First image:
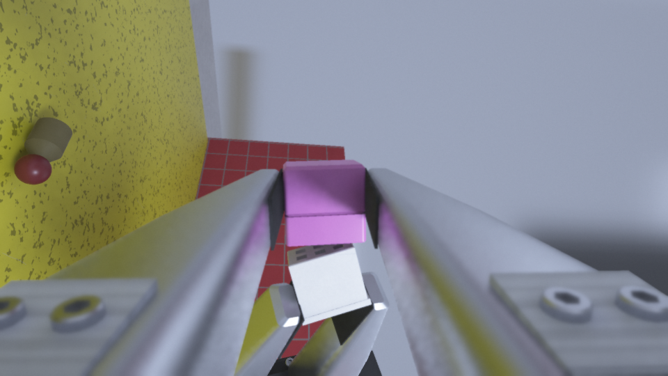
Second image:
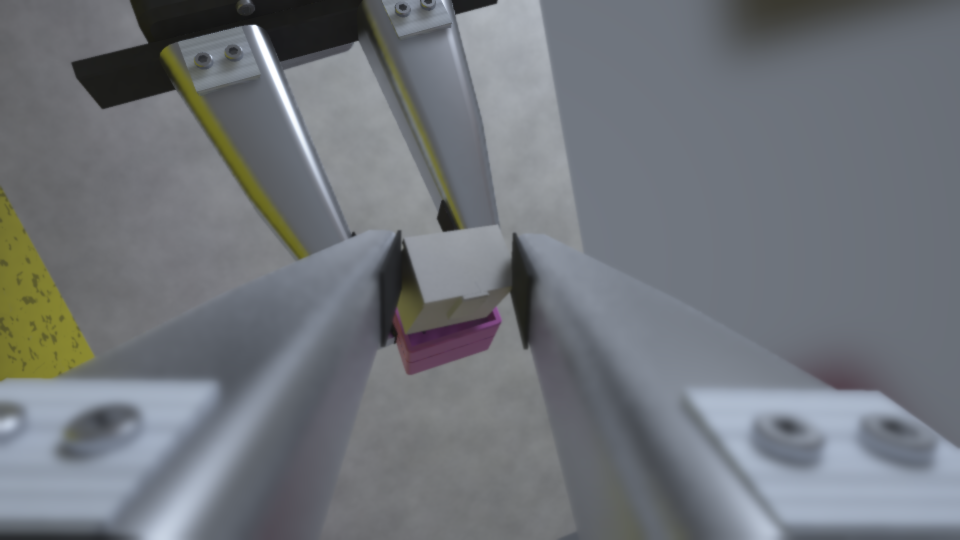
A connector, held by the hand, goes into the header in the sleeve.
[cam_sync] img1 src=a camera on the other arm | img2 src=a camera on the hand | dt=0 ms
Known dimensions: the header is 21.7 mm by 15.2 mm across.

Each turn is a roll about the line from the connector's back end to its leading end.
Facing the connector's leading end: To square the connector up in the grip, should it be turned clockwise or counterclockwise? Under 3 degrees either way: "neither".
Counterclockwise
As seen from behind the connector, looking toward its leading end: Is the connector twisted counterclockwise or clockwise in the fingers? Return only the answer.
Counterclockwise
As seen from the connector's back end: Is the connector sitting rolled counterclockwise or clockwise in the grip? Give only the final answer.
Counterclockwise
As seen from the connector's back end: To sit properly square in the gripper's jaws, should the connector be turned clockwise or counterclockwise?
Clockwise
